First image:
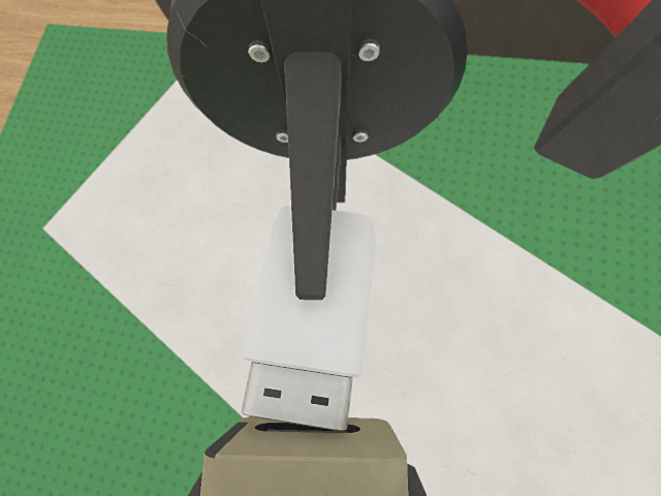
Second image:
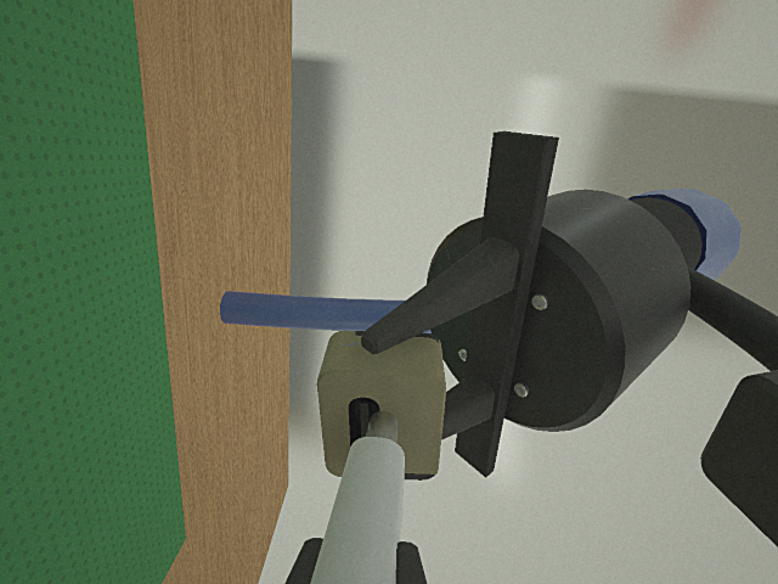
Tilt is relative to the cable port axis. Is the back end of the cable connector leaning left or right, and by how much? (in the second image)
Left, 5°

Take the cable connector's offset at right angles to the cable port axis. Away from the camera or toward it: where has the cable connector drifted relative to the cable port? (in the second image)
Away from it

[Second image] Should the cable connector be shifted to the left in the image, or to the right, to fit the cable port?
It should be shifted to the left.

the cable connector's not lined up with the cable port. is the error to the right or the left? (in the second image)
to the right

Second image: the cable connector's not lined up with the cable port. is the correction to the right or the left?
to the left

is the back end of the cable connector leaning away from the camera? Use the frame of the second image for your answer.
no

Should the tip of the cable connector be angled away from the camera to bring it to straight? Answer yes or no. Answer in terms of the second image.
no

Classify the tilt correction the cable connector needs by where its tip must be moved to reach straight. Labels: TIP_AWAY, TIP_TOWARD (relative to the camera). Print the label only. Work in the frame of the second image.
TIP_TOWARD
